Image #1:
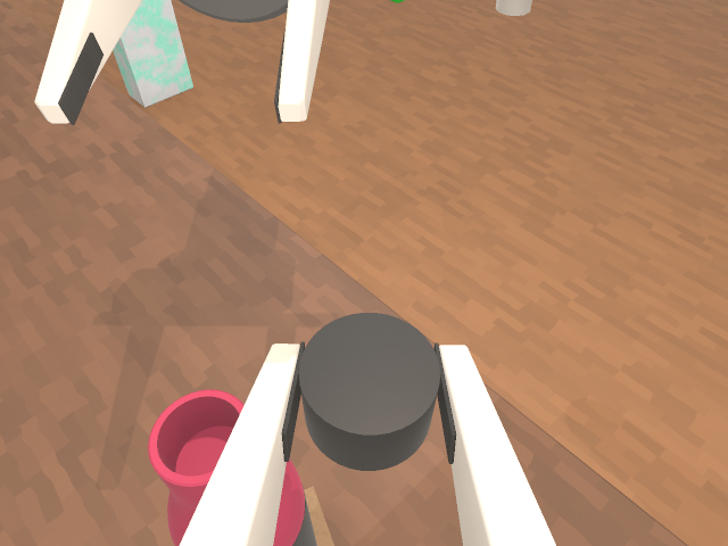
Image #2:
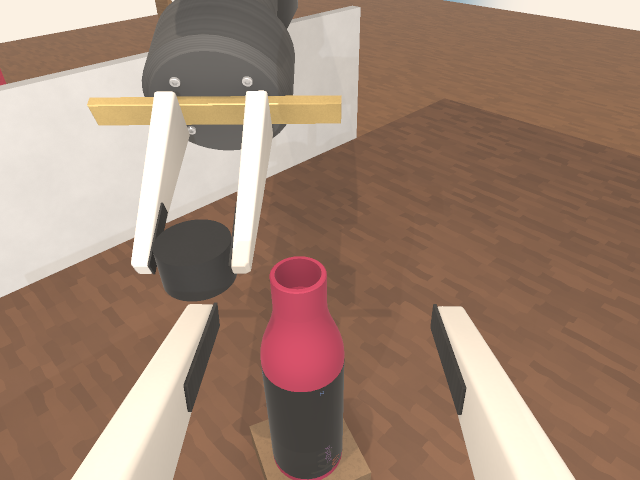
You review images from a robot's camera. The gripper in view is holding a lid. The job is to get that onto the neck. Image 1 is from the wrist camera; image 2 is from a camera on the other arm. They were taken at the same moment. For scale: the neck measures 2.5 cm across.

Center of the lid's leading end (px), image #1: [368, 409]
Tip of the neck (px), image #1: [200, 434]
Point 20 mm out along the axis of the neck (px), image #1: [178, 393]
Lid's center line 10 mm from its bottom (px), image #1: [368, 388]
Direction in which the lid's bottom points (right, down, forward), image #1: [-0.01, 0.67, 0.74]
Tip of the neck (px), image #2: [298, 273]
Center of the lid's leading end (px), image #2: [200, 276]
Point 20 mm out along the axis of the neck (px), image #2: [296, 236]
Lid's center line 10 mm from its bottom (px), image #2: [196, 258]
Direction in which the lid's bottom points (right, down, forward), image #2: [0.03, 0.80, 0.60]
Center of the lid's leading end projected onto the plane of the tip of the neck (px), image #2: [201, 282]
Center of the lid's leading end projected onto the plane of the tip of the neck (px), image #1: [368, 415]
